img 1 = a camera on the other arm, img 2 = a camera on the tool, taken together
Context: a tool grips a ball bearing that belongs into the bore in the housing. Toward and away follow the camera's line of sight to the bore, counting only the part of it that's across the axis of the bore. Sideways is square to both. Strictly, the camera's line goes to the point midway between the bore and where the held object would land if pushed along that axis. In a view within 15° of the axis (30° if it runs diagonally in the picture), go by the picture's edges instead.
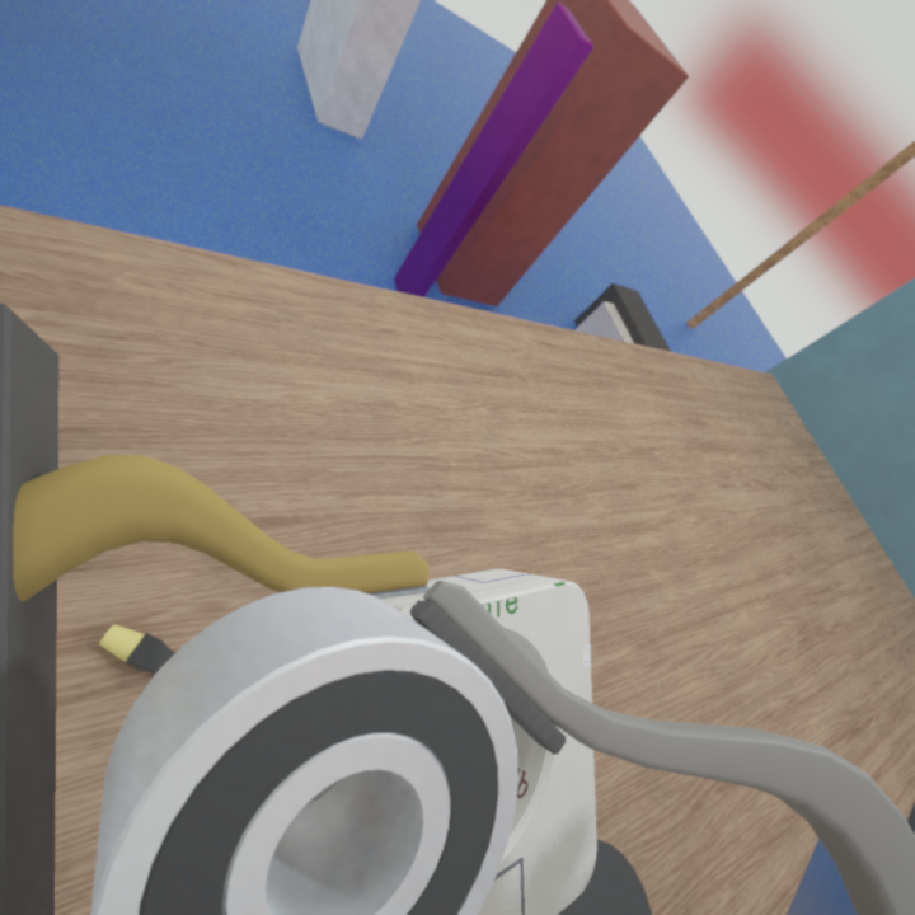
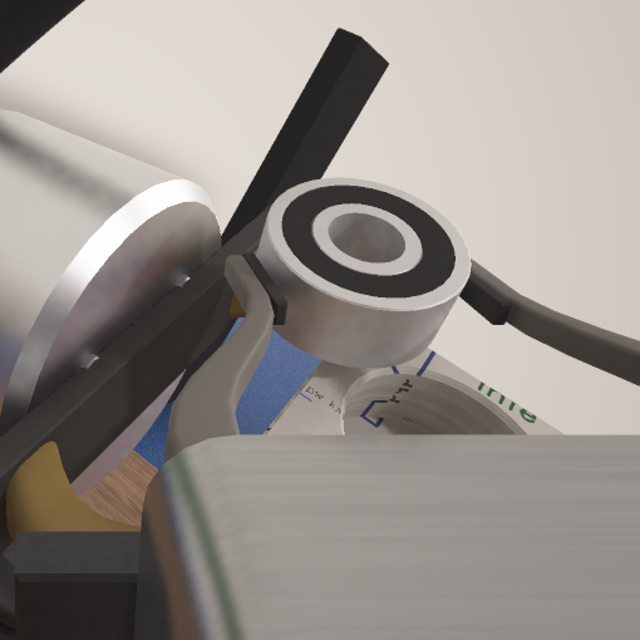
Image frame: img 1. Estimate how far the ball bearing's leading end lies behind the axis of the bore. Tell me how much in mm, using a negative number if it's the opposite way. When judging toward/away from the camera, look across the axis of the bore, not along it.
-30.1
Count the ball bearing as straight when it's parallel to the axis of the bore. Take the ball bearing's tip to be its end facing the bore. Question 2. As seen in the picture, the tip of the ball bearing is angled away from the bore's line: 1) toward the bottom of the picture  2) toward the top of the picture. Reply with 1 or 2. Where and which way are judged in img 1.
2
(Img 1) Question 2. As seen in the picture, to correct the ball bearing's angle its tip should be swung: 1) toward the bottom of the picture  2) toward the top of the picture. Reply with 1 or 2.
1
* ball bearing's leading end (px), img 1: [299, 749]
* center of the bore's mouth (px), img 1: [475, 753]
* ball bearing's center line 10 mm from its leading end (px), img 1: [329, 809]
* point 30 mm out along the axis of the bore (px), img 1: [661, 869]
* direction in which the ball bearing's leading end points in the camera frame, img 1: [-0.53, -0.06, 0.85]
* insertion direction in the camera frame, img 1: [-0.62, 0.05, 0.78]
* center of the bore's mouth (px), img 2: [447, 454]
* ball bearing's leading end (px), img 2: [341, 295]
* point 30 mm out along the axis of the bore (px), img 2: [558, 345]
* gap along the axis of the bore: 6.3 mm
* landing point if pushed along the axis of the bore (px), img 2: [327, 317]
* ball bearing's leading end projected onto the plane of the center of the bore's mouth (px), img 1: [279, 728]
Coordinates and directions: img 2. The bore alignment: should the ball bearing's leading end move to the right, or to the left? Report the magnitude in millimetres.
29.9 mm right
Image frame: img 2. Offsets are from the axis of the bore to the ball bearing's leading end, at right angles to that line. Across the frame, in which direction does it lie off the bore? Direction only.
left
